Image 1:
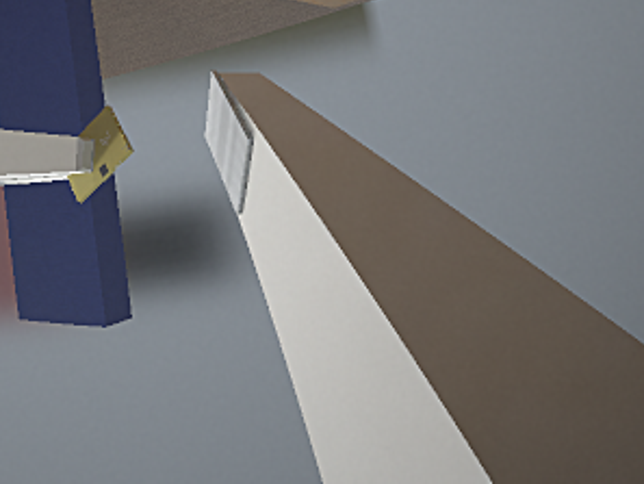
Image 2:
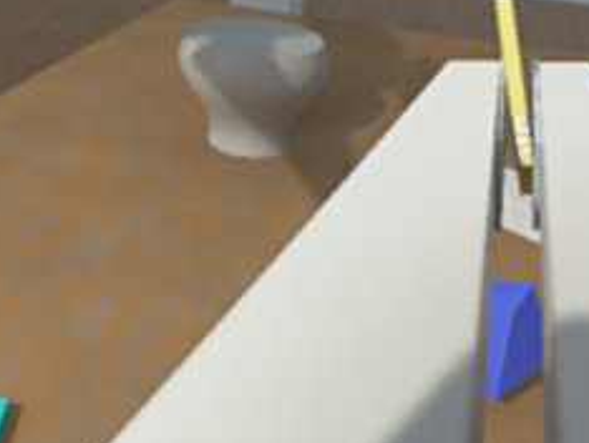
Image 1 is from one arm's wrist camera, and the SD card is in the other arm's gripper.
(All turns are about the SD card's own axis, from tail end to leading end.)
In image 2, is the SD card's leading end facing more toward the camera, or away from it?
Away

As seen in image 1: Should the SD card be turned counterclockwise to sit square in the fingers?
Yes

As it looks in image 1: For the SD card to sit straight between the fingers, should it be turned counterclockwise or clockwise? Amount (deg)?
8° counterclockwise
